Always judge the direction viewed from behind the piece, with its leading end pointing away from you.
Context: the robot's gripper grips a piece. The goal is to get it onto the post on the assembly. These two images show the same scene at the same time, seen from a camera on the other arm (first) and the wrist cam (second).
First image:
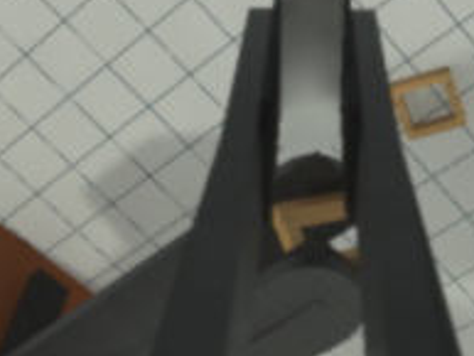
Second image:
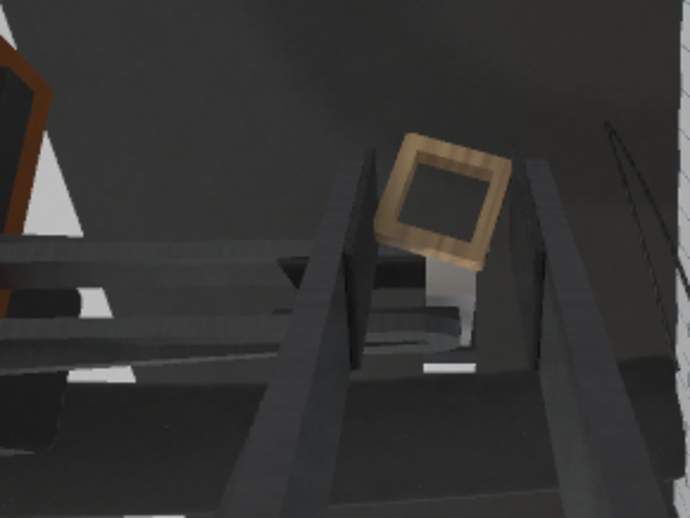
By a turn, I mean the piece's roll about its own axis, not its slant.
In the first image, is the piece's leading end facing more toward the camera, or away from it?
toward
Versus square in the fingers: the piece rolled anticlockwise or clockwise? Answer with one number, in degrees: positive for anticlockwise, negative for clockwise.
-18
